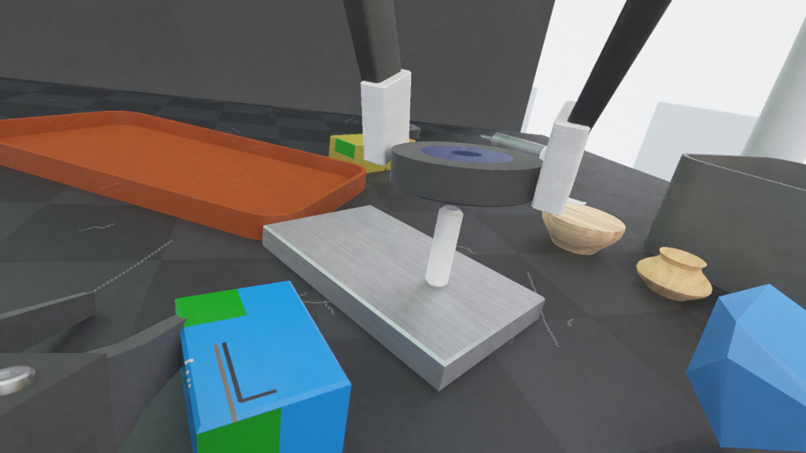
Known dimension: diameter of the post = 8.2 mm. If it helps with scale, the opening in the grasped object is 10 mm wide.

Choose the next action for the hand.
Tilt the grasped object's rear end 5 degrees to the right and 2 degrees nearer to the camera, pivoting on its leading end. Move the grasped object 1.7 mm to the left and 0.8 mm further from the camera. Then push it straight on.
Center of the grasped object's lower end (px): (462, 185)
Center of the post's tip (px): (452, 207)
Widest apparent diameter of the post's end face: 15 px
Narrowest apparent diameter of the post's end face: 5 px
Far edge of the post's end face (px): (452, 205)
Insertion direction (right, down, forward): [-0.15, 0.91, 0.39]
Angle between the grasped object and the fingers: 18 degrees
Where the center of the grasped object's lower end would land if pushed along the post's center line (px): (457, 209)
